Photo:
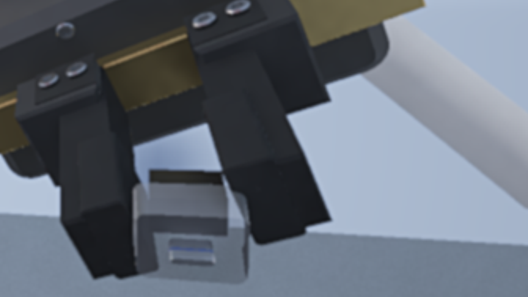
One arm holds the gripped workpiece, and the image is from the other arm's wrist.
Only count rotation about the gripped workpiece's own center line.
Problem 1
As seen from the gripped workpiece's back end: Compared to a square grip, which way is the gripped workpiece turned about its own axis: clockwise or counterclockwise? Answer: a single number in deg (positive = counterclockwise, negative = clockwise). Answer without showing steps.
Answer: 21

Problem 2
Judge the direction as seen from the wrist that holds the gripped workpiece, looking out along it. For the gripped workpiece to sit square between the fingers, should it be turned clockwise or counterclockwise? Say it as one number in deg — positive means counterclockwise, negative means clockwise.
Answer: -21
